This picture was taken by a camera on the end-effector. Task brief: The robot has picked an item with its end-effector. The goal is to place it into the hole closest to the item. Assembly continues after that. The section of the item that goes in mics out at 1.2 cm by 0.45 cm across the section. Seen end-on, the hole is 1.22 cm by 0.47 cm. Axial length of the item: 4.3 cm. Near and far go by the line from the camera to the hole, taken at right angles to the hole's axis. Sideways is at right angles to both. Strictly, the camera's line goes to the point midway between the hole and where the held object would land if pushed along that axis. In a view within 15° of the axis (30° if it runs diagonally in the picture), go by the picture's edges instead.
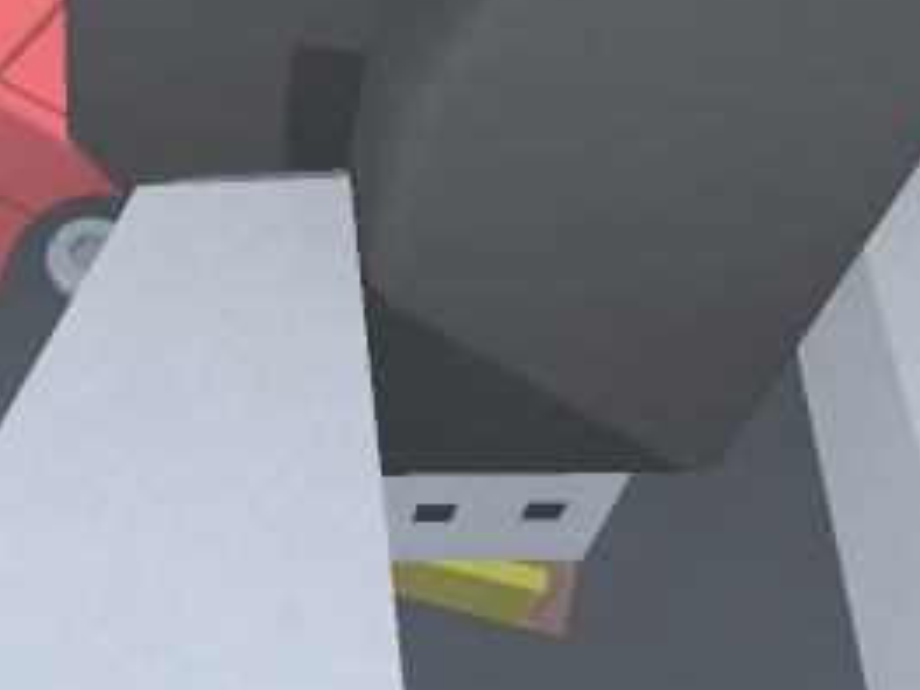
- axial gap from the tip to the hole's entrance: 7.6 mm

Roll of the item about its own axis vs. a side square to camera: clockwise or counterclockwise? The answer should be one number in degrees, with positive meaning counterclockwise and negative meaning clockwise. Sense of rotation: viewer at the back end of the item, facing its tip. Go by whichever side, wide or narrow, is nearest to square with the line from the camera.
26.0

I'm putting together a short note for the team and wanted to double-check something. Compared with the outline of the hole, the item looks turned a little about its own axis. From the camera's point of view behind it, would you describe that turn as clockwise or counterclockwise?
Counterclockwise

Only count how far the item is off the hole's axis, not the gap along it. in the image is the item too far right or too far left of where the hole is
too far left

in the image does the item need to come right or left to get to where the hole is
right
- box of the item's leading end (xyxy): [343, 486, 583, 564]

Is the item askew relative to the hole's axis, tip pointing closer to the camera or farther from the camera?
closer
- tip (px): (461, 525)
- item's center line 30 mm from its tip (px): (613, 151)
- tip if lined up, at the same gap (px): (485, 525)
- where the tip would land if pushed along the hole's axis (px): (439, 569)
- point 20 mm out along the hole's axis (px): (533, 433)
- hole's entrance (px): (461, 570)
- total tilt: 7.7°
